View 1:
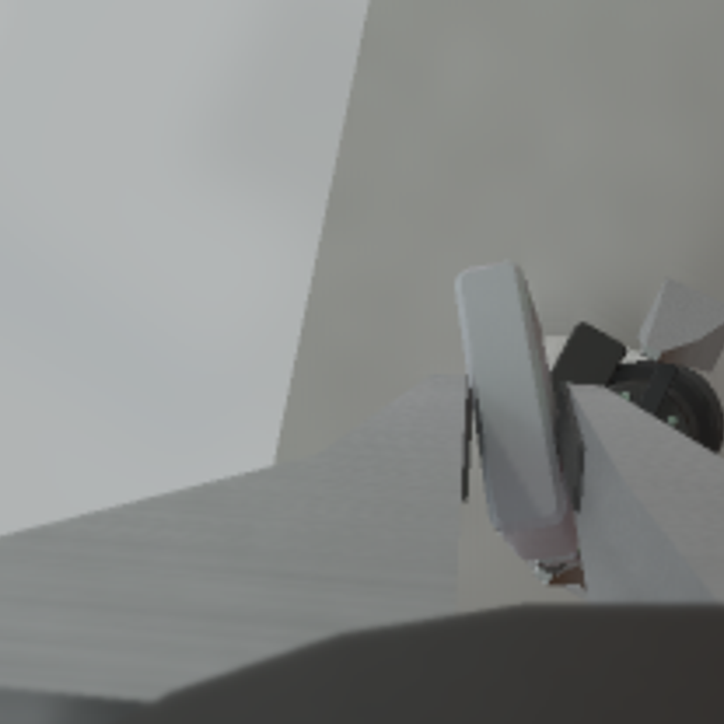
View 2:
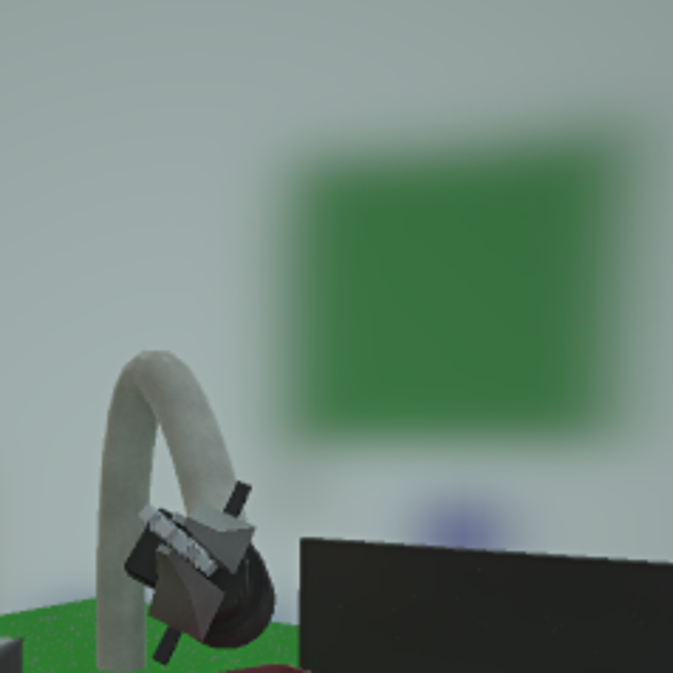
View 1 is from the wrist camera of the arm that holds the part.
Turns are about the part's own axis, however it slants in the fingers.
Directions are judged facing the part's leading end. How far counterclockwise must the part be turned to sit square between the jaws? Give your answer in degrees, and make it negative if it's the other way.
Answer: 11

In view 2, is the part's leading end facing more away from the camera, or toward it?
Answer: Toward

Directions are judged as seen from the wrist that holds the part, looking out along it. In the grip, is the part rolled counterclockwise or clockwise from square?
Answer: Counterclockwise
